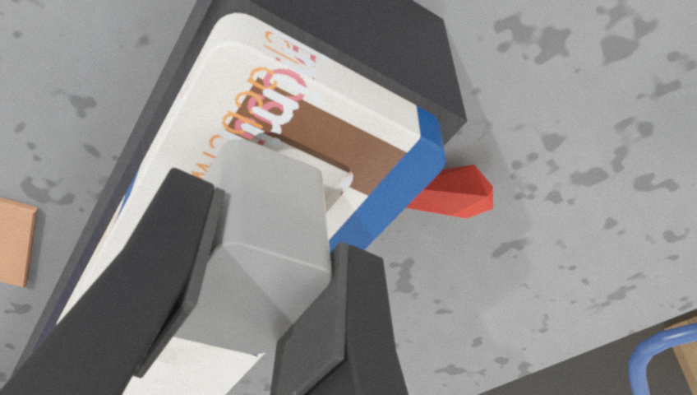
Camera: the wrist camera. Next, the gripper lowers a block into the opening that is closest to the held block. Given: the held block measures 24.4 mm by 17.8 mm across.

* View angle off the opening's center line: 44 degrees
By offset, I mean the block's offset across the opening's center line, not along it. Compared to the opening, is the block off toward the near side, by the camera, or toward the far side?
Toward the near side, 1.7 mm.
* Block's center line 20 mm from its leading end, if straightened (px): x=233, y=294
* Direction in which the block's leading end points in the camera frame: [-0.09, -0.70, 0.70]
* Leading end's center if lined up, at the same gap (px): x=274, y=211
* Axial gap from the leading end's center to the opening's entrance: 3.5 mm
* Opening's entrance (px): x=276, y=197
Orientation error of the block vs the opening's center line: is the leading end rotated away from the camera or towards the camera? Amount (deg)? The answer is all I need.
0 degrees
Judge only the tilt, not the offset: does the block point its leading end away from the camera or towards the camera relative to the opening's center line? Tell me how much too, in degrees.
0 degrees
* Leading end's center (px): x=248, y=200
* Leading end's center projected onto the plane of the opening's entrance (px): x=250, y=186
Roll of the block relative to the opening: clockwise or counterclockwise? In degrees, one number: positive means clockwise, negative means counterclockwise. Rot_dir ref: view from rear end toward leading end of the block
-1
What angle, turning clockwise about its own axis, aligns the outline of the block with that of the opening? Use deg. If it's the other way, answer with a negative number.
1
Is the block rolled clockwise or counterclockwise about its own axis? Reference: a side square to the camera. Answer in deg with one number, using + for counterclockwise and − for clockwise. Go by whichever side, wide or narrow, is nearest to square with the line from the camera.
-24
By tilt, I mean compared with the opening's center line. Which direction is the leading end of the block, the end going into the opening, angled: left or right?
left
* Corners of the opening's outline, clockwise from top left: x=260, y=124, x=361, y=172, x=288, y=257, x=196, y=220
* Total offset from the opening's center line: 4.9 mm
